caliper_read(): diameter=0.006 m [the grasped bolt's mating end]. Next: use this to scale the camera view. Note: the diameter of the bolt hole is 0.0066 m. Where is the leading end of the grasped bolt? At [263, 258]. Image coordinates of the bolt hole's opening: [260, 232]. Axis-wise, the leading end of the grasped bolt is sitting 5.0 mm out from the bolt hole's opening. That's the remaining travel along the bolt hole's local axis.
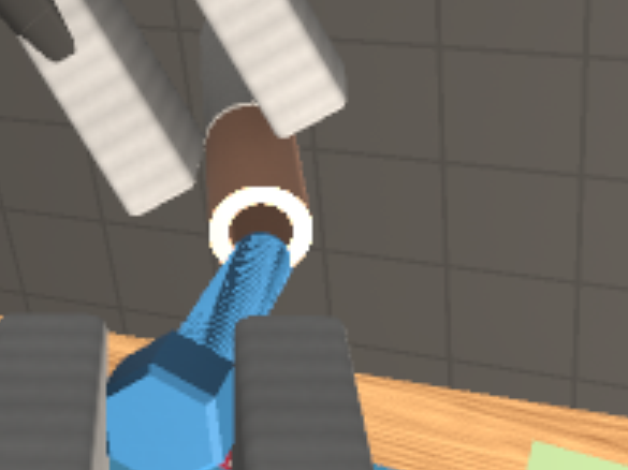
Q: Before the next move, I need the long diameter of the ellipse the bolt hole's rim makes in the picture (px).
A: 65 px
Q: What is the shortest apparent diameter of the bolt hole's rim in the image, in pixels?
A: 56 px
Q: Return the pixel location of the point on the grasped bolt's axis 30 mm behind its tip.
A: [167, 415]
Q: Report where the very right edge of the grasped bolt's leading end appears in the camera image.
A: [292, 259]
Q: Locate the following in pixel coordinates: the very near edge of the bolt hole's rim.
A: [257, 203]
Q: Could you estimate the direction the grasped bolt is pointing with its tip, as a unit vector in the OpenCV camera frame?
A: [0.31, -0.28, 0.91]
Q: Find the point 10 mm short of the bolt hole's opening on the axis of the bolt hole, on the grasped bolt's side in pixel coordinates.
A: [267, 285]
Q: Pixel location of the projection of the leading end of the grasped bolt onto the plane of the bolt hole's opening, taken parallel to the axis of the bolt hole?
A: [260, 233]
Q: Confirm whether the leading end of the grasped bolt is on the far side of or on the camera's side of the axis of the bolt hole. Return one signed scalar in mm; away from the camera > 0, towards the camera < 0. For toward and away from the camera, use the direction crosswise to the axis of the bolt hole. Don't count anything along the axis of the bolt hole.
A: 0.1
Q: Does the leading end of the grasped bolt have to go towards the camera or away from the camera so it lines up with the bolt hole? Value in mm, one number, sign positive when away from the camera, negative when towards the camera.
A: -0.1
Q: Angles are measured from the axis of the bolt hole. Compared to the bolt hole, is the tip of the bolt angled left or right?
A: Right.
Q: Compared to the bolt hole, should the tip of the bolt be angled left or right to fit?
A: Left.
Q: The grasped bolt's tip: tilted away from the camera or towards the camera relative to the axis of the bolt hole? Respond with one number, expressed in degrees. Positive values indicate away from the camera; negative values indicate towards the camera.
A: 9
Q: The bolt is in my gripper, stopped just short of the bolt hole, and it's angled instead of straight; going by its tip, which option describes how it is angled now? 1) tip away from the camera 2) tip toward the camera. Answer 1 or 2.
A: 1
